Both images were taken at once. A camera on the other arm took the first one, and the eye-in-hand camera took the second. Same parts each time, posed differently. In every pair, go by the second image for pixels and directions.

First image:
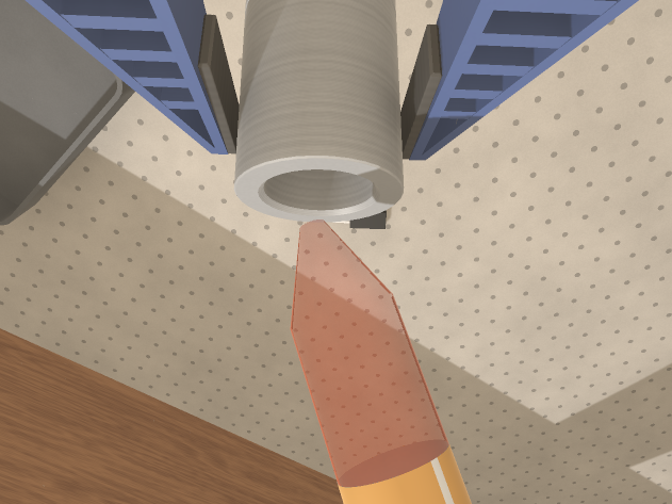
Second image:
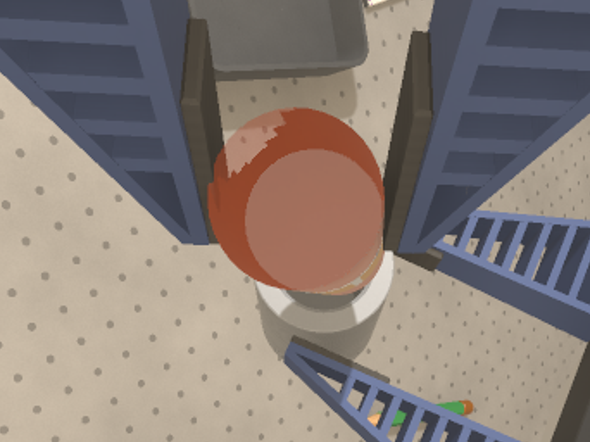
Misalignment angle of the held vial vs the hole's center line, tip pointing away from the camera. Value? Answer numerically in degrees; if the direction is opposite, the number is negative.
18

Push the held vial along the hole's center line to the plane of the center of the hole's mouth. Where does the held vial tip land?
[340, 264]

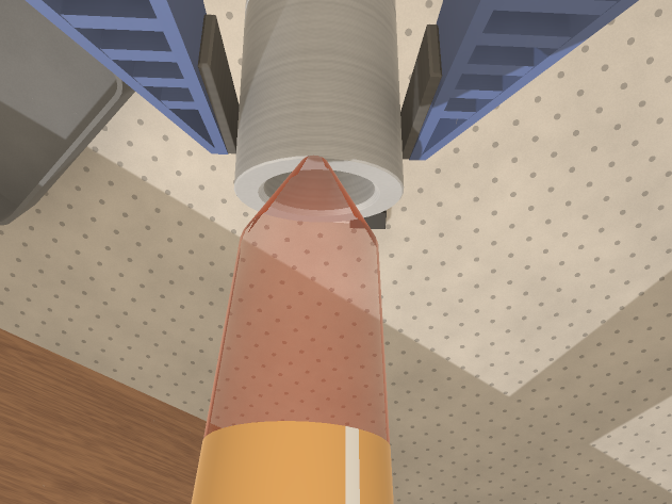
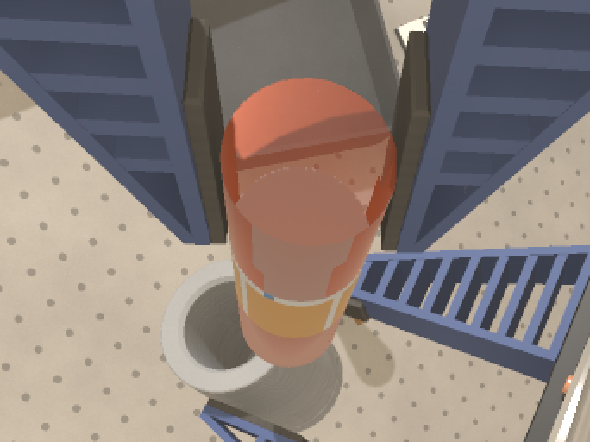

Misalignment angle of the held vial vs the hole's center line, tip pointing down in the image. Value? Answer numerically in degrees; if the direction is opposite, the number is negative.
-7

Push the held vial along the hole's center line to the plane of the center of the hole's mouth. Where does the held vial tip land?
[288, 342]

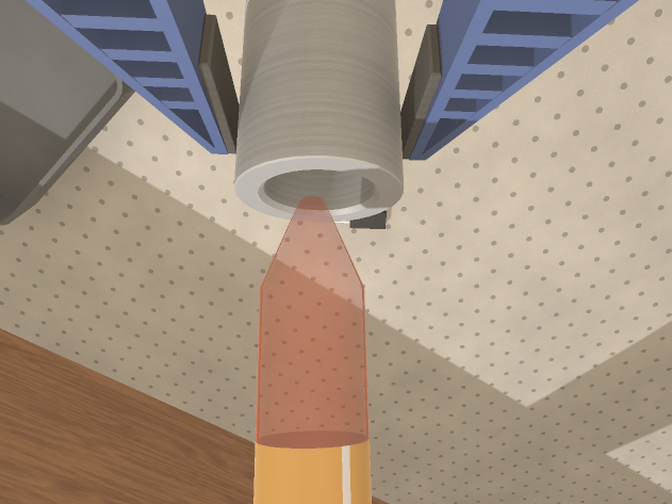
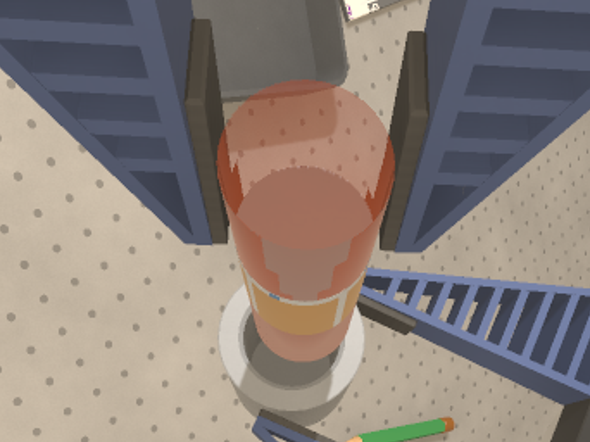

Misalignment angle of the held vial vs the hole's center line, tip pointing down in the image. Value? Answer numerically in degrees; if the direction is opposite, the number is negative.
-1

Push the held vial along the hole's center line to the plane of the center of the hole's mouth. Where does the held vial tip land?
[301, 335]

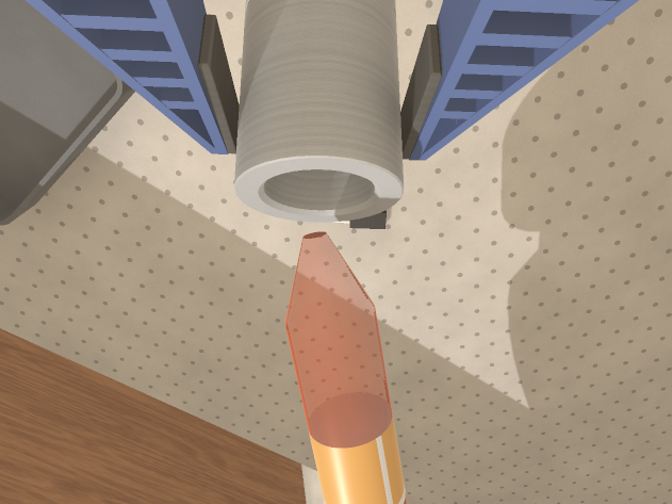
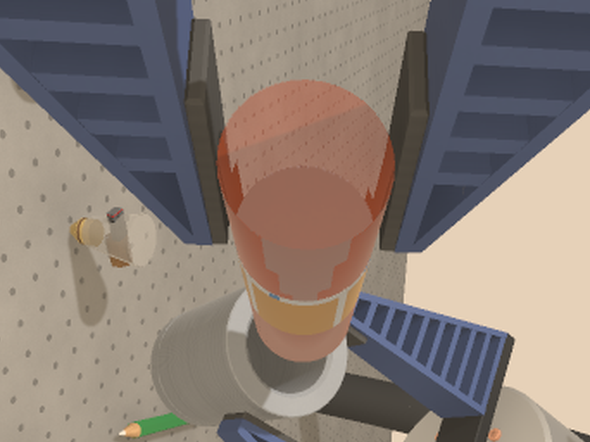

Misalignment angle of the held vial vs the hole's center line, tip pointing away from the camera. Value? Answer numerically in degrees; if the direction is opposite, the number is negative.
31

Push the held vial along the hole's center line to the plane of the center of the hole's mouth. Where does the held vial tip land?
[284, 338]

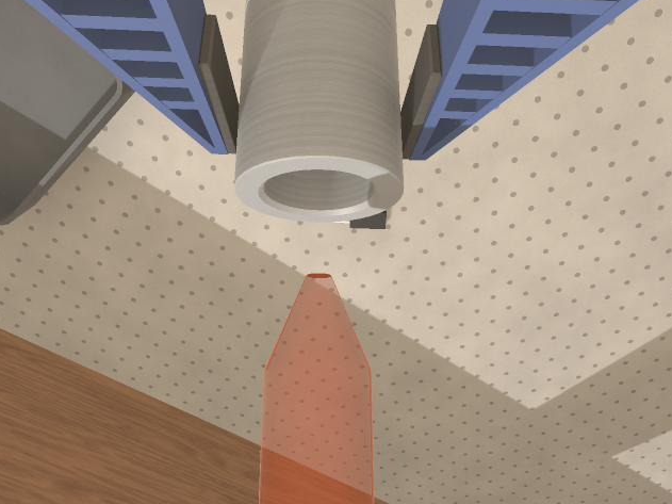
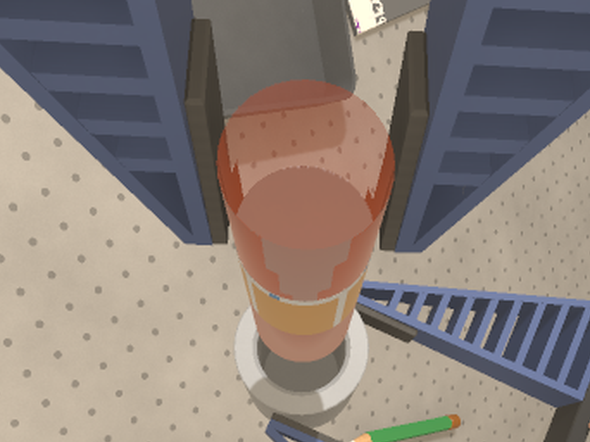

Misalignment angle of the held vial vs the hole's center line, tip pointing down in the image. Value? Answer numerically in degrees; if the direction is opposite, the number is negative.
0

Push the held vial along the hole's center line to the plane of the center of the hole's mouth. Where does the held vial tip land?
[301, 347]

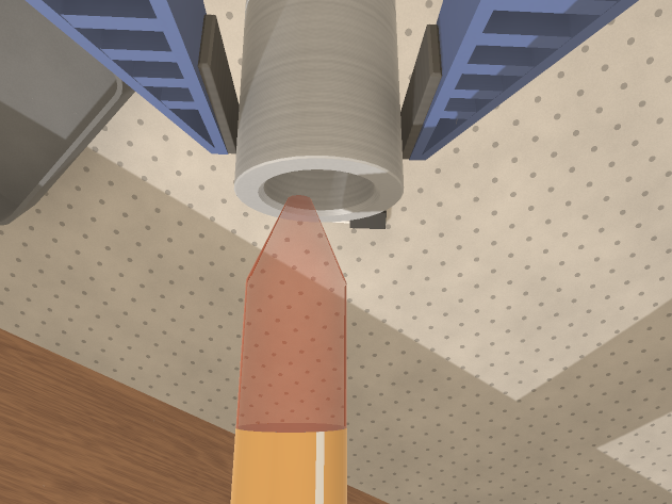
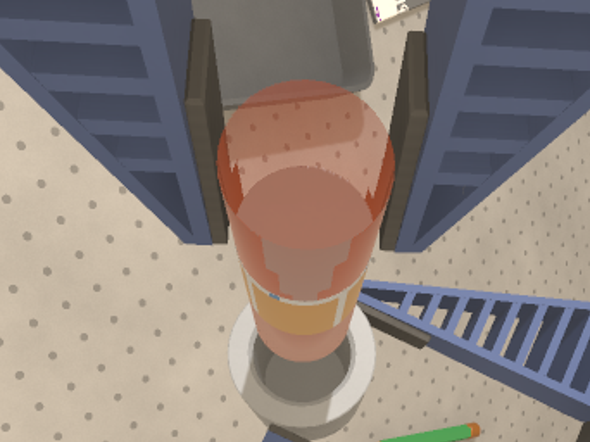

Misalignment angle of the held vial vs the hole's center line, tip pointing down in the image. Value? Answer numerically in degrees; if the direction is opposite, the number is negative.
0

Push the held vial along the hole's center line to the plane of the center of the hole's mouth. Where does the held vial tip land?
[302, 333]
